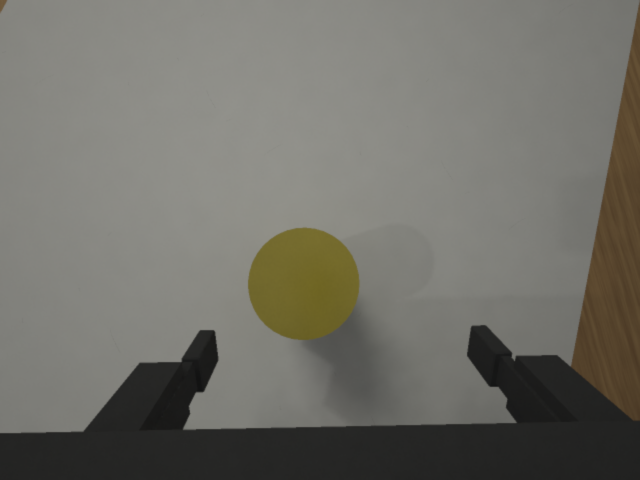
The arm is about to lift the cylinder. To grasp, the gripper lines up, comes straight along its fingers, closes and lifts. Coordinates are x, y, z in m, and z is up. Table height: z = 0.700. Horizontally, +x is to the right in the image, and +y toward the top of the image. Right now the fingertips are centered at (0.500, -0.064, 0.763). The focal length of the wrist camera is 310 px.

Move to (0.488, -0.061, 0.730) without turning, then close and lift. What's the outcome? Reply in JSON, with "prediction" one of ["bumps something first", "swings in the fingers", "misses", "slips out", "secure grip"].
{"prediction": "slips out"}

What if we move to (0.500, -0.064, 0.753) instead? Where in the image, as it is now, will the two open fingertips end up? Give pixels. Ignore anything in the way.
(225, 340) and (457, 336)

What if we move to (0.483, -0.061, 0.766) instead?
(174, 338) and (429, 334)

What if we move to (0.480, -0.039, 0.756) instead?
(182, 283) and (413, 279)

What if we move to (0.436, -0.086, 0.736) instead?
(102, 380) and (315, 376)

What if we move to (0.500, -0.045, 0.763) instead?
(219, 299) and (465, 295)

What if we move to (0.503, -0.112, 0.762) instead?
(220, 472) and (484, 466)

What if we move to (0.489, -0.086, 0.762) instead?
(190, 400) and (445, 395)
